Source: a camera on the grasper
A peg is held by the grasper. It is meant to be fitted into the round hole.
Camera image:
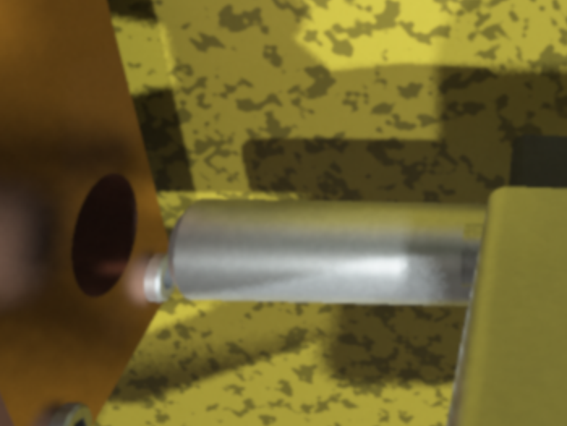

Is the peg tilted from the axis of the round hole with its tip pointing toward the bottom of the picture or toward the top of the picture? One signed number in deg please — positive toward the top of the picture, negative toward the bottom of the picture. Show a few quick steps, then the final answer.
Tip at [186, 248]
30 mm back along its center line: [433, 253]
If it were straight, that would be at [435, 260]
The difference has a component of 6.7 px toward the top of the picture
At about 8.61 px/mm, that's 6.7 / 8.61 = 0.8 mm
Its tail end leans asin(0.8 / 30) = 2° that way, so its tip points toward the bottom of the picture
=> -2

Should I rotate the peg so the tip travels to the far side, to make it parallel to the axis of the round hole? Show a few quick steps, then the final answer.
Tip at [186, 248]
30 mm back along its center line: [433, 253]
If it were straight, that would be at [435, 260]
The difference has a component of 1.8 px to the near side
At about 1.15 px/mm, that's 1.8 / 1.15 = 1.6 mm
Its tail end leans asin(1.6 / 30) = 3° that way, so its tip points to the far side
=> No

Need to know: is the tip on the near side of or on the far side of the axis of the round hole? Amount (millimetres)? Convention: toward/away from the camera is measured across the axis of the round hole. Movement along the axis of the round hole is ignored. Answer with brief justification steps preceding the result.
Tip at [186, 248], round hole at [106, 234]
Gap along the axis ≈ 8.4 mm
Pushed straight in, it lands at [117, 244]
Its miss has a component of 12.1 px to the far side
Scale that way ≈ 4.25 px/mm
Offset = 12.1 / 4.25 = 2.8 mm
=> 2.8 mm to the far side
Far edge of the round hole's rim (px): [135, 236]
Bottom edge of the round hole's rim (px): [95, 297]
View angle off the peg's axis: 64 deg
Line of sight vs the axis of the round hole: 63 deg
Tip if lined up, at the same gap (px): [177, 237]
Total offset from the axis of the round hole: 3.1 mm
